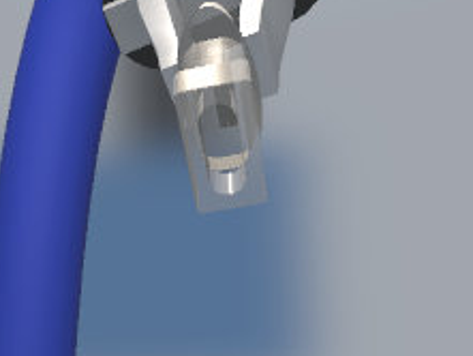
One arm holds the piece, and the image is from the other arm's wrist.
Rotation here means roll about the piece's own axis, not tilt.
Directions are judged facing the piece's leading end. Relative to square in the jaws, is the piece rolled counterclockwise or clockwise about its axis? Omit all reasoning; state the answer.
clockwise
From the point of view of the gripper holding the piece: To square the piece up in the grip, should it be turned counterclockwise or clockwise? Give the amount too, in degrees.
clockwise, 10°
